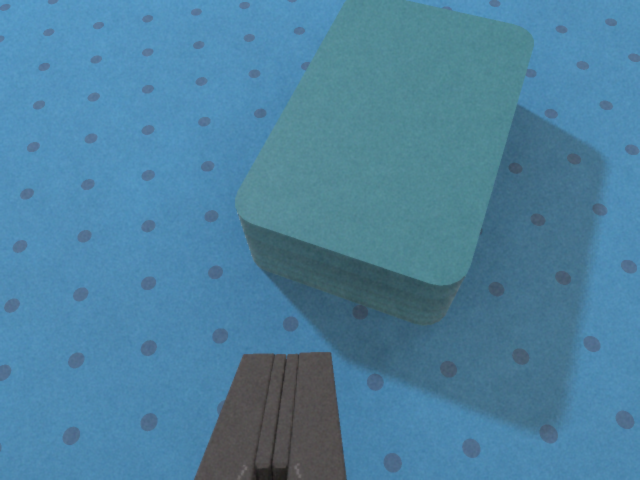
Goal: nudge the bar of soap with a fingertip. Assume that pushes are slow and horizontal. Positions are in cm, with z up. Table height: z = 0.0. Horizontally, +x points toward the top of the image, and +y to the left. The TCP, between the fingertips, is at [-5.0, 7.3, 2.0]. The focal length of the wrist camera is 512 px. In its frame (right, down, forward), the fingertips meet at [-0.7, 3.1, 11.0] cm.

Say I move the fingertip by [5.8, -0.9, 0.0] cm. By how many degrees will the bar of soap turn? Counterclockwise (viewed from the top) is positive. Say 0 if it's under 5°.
-9

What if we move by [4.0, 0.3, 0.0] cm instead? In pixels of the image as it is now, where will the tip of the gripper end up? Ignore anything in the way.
[279, 221]
